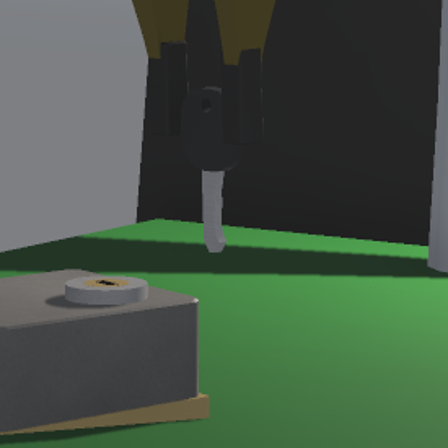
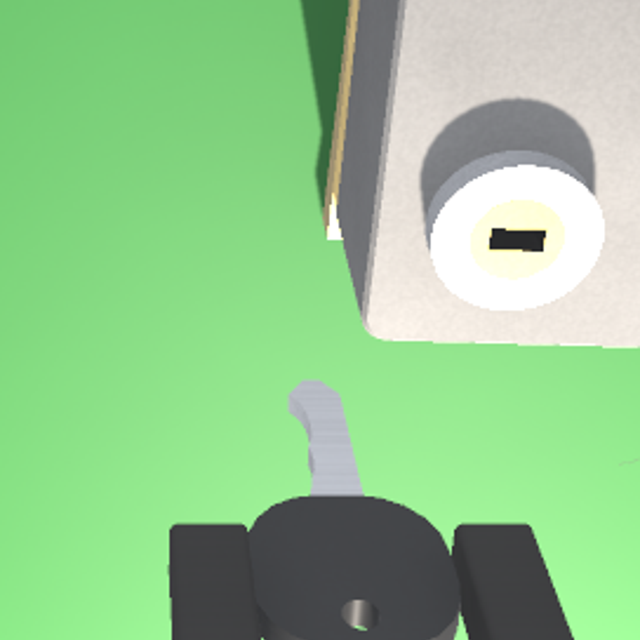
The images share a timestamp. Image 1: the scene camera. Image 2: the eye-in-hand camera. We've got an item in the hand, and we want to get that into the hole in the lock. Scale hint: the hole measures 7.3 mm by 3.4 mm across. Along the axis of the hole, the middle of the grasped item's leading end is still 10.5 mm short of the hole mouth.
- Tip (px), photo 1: (215, 251)
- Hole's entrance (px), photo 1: (106, 282)
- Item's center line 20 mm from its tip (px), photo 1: (213, 178)
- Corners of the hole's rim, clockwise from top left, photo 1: (93, 281), (103, 280), (119, 284), (109, 285)
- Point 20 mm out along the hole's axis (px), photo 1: (106, 210)
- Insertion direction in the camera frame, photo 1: [-0.01, 1.00, 0.04]
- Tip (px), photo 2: (310, 387)
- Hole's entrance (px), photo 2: (517, 239)
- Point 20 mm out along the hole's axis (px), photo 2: (558, 334)
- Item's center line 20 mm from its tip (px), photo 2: (332, 494)
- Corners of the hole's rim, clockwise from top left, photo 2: (491, 228), (546, 229), (542, 251), (487, 249)
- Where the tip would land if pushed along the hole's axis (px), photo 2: (301, 337)
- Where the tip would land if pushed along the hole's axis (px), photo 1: (215, 290)
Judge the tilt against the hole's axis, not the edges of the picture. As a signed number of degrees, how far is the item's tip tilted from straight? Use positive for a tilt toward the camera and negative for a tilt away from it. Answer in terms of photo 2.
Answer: -2°
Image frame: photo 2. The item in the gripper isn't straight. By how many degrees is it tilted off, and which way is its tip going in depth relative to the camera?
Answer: 2°, tip away from the camera
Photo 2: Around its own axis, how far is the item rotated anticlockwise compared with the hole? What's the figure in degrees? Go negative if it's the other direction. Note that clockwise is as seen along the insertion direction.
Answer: +1
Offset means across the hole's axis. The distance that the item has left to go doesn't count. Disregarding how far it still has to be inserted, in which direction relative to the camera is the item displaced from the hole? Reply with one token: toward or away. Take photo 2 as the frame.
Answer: away
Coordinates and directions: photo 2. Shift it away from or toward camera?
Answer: Toward
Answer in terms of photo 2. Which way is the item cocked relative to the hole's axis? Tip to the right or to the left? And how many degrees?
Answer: Left, 1°
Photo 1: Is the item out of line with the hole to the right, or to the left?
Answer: right
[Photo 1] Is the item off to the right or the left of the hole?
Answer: It's off to the right.
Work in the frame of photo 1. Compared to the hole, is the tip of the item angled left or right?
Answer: Right.
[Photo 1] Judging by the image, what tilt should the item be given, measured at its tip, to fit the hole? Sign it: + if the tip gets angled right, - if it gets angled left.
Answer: -2°
